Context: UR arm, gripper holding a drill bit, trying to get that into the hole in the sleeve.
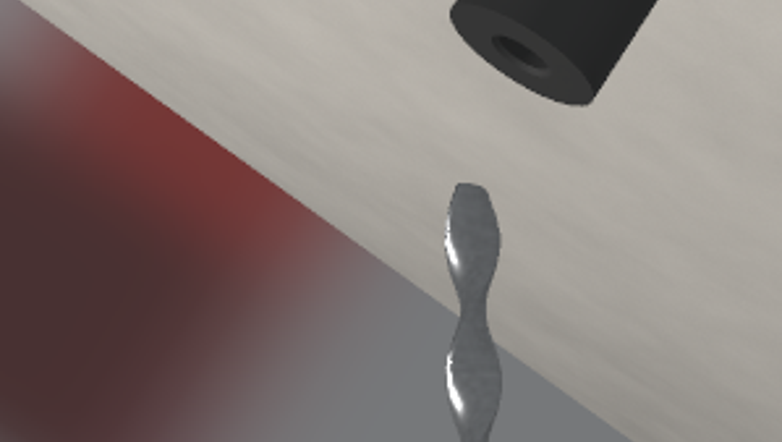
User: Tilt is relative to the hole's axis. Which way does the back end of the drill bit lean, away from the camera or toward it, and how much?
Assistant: Toward the camera, 5 degrees.
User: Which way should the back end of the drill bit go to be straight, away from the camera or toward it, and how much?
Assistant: Away from the camera, 5 degrees.
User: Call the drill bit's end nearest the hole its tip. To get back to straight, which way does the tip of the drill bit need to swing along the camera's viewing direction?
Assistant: Toward the camera
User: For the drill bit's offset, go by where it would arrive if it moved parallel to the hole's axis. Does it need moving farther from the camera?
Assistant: No.
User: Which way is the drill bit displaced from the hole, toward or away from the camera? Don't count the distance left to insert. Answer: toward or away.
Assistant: away
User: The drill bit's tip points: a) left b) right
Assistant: a
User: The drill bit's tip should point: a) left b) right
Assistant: b
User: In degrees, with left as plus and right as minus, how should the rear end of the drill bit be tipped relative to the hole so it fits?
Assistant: +33°
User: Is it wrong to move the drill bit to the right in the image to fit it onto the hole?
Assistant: Yes
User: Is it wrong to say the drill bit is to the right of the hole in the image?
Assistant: No
